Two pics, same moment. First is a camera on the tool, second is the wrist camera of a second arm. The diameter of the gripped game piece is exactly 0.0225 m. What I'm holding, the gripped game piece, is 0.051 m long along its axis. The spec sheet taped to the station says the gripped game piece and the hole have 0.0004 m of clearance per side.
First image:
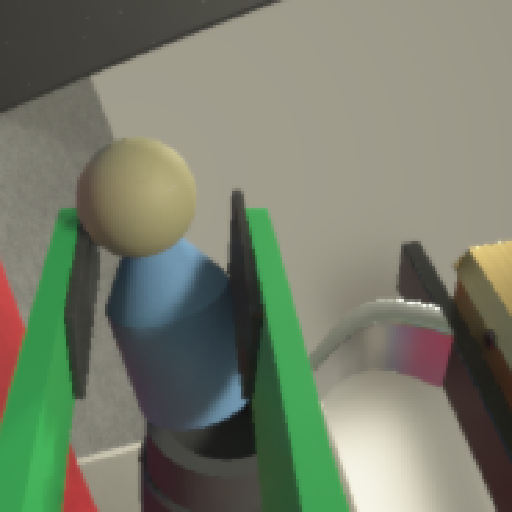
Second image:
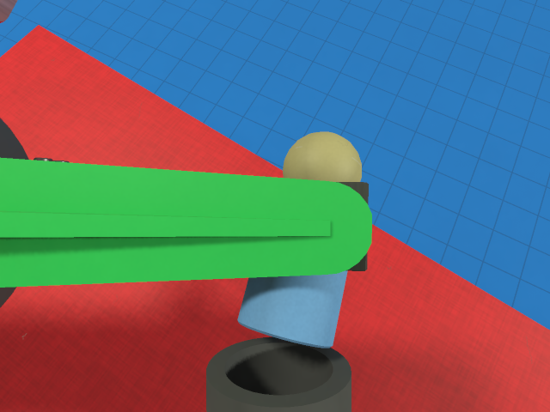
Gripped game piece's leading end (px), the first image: [197, 393]
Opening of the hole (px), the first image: [224, 412]
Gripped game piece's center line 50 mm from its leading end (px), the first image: [120, 147]
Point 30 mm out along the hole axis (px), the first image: [235, 296]
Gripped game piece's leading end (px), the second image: [283, 334]
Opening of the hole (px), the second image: [278, 364]
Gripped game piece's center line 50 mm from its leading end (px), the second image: [329, 140]
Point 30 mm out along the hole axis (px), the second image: [278, 226]
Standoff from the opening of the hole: 4.7 mm
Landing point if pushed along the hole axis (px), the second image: [283, 354]
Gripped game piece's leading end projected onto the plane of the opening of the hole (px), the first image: [196, 409]

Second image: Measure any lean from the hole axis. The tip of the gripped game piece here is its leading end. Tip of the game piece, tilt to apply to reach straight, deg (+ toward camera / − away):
-15°

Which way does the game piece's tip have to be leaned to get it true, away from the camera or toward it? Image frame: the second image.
Away

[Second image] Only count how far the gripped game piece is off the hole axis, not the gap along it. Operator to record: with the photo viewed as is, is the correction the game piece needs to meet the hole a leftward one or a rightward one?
Leftward

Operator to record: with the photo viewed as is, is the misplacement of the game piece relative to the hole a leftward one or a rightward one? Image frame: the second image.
Rightward

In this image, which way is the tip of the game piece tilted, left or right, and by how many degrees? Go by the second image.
Left, 14 degrees

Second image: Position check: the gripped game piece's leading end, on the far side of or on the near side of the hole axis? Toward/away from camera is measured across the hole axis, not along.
Far side

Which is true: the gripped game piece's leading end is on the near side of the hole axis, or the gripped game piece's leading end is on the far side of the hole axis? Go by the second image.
Far side

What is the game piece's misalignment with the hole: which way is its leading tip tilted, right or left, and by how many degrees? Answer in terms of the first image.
Right, 17 degrees

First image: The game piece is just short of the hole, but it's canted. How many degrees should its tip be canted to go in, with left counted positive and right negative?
+17°
